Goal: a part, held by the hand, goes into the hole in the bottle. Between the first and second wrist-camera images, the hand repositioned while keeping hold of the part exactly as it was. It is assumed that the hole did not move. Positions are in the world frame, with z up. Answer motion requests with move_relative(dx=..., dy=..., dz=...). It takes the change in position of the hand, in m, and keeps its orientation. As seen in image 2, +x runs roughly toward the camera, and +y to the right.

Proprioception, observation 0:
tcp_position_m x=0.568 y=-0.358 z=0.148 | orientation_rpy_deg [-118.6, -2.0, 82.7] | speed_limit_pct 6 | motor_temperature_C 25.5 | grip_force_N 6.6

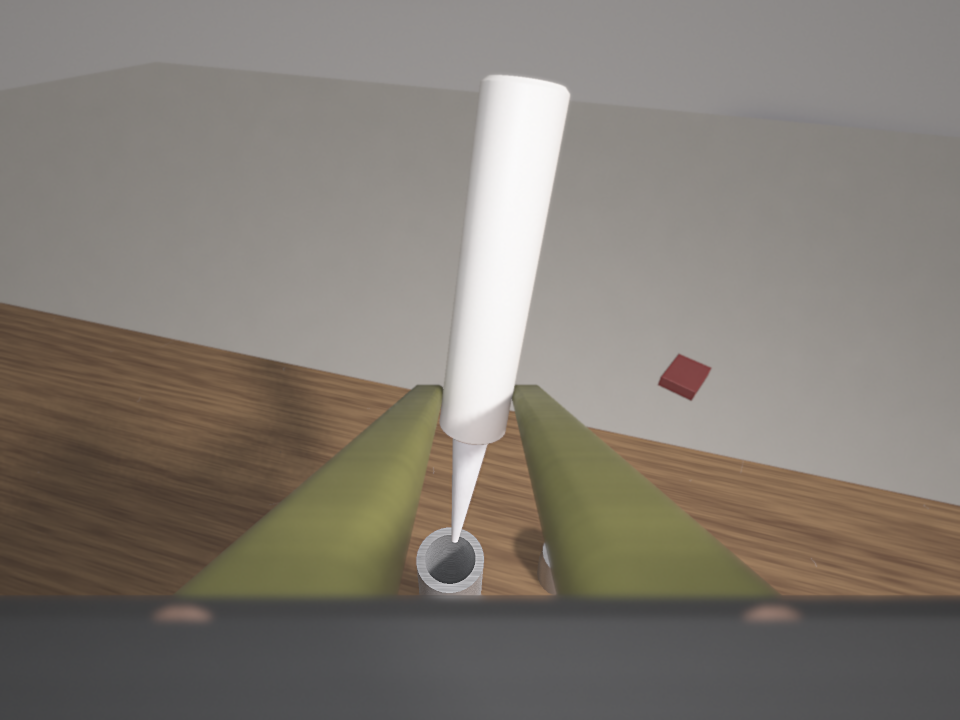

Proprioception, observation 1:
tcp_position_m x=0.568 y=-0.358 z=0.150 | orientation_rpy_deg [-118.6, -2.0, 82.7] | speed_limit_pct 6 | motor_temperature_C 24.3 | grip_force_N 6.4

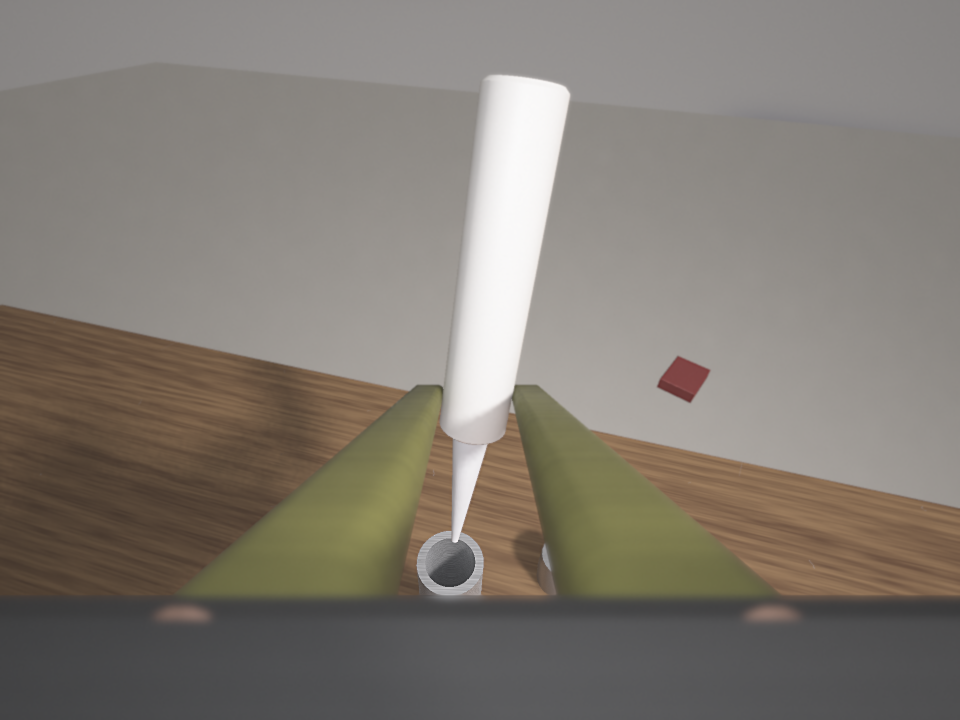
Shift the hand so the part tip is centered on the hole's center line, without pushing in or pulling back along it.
move_relative(dx=-0.001, dy=-0.001, dz=0.000)

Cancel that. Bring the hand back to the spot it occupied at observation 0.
move_relative(dx=0.000, dy=0.000, dz=-0.002)
